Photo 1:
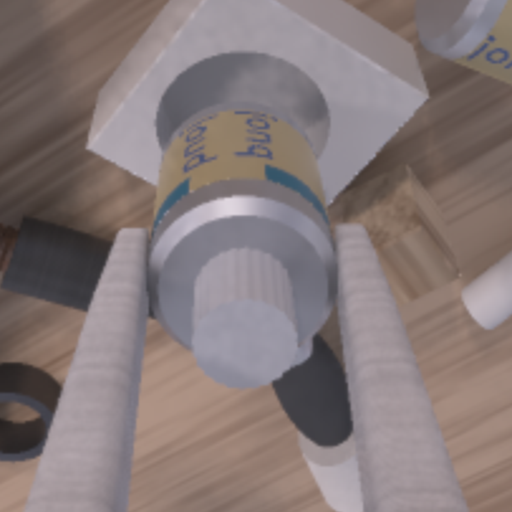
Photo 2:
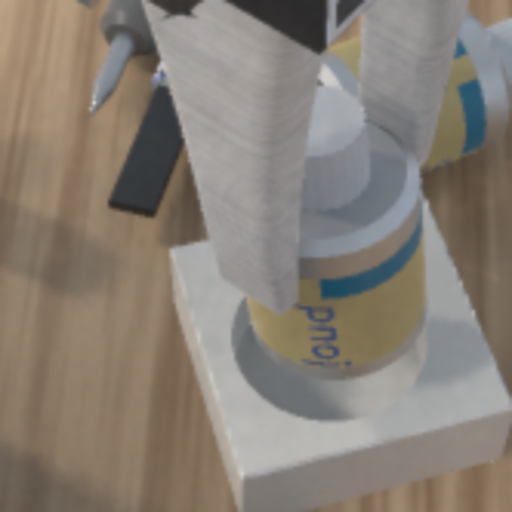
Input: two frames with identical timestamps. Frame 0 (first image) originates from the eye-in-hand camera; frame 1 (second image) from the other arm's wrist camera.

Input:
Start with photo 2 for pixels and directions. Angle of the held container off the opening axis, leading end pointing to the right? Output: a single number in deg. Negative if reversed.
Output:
+7
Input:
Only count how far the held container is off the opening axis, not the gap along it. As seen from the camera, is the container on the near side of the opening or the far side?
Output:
near
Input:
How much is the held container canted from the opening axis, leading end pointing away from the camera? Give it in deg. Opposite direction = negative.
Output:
-6
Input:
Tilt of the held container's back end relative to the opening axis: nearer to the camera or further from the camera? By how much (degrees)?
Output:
Further, 6°
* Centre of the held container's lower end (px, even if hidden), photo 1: (238,169)
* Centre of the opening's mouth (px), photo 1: (242,126)
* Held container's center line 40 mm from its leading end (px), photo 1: (243,305)
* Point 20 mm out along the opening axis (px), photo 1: (243,192)
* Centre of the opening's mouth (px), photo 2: (329,335)
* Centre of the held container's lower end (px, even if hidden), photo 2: (339,315)
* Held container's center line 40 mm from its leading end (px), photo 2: (319,158)
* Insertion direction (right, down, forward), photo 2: [-0.01, 0.52, 0.85]
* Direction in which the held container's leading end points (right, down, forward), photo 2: [0.10, 0.61, 0.79]
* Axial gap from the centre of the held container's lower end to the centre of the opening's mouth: 10.3 mm
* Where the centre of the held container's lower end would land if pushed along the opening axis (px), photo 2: (337,345)
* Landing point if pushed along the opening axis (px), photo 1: (238,136)
